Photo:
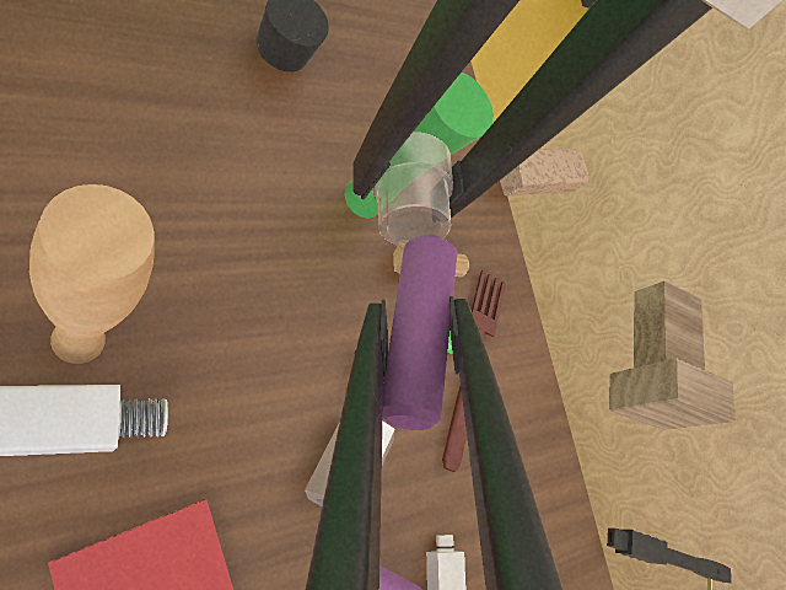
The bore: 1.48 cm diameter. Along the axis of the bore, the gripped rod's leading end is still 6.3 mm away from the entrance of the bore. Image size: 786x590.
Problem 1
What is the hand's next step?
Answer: Swing the gripped rod's back end 9 degrees to the right, pivoting on its tip. Shift the gripped rod 4 mm to the left. Then push it straight in.
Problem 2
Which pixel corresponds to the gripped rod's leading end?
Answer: (431, 246)
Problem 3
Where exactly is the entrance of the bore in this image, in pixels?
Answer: (414, 228)
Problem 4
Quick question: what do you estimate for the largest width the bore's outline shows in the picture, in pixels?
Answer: 56 px
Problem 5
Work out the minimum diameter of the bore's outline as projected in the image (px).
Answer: 33 px
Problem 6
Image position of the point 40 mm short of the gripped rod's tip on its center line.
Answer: (412, 392)
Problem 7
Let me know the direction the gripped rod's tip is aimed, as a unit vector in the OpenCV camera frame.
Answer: [0.13, -0.87, 0.47]
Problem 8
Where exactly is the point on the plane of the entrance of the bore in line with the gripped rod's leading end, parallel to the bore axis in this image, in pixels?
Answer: (429, 226)
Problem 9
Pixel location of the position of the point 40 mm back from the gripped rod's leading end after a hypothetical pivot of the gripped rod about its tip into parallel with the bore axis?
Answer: (441, 392)
